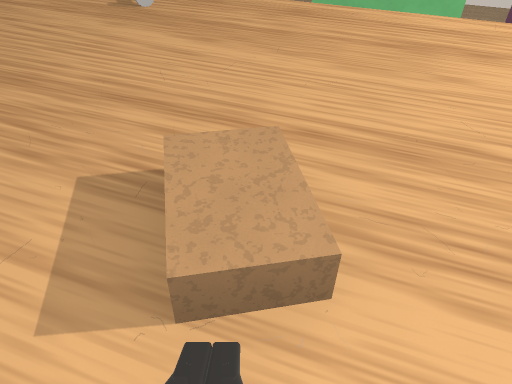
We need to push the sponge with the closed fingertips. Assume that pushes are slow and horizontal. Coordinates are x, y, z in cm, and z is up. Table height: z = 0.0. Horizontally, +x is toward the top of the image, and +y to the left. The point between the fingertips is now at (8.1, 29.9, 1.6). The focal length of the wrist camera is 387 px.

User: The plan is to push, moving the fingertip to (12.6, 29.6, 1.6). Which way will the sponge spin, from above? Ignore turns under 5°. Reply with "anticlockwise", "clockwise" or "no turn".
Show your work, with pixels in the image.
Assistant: The push goes from (212, 370) to (230, 253).
In the image, it goes mostly up.
The center of mass is at (236, 206). Projected to the push's height, it's at (236, 200).
The push's line passes through the center of mass.
Pushing up, through the center of mass, slides it with almost no turn.
Answer: no turn

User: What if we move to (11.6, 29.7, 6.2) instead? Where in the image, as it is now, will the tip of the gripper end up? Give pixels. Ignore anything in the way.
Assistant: (223, 170)

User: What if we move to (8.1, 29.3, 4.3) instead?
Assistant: (232, 316)

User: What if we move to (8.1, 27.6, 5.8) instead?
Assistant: (309, 277)
